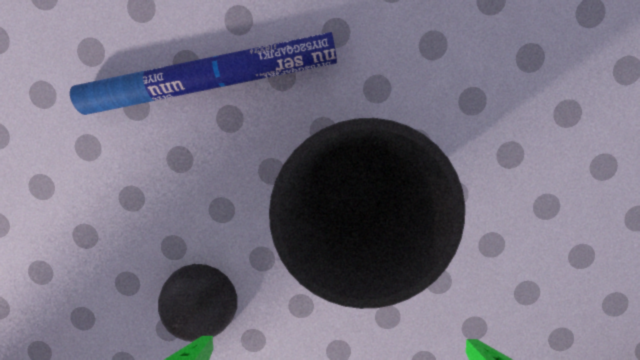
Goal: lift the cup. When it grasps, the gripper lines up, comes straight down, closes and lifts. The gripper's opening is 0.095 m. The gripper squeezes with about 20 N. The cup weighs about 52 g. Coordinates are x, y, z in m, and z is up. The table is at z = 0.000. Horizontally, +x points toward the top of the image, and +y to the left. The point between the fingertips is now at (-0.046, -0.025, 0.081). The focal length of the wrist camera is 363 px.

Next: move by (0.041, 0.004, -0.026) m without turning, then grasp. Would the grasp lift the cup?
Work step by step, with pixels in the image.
Open fingertips: (218, 220) and (439, 221)
Their height above the table: 0.056 m
Way in: clear.
The fingers overlap it by 0.032 m from their tips.
Width at the pads: 0.064 m
Once gripped, the pads press on it head-on.
Weight: about 52 g
Center of mass: (355, 192), 0.010 m horizontally from the middle of where it's gripped
The pads can hold that.
Answer: Yes.

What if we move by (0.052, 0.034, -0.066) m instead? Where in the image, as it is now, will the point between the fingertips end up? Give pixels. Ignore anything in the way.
(272, 180)

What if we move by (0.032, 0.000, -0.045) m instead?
(336, 229)
